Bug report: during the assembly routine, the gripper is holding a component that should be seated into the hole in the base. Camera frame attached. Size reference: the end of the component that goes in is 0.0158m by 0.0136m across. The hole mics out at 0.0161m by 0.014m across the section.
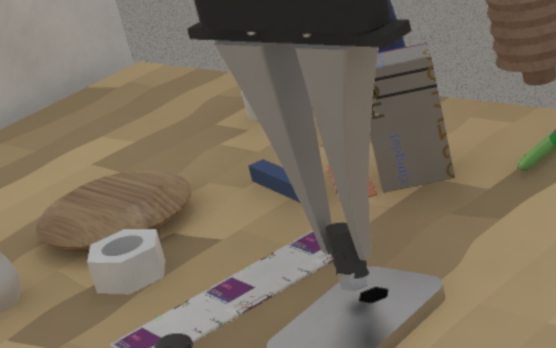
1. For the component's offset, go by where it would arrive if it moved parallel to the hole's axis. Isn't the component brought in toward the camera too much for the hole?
No
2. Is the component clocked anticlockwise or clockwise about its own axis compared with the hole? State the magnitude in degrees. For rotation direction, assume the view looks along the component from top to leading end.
0°
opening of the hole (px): (373, 294)
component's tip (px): (355, 284)
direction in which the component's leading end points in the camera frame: [0.21, 0.91, 0.35]
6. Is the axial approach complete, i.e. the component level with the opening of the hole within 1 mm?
no
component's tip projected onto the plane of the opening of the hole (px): (358, 295)
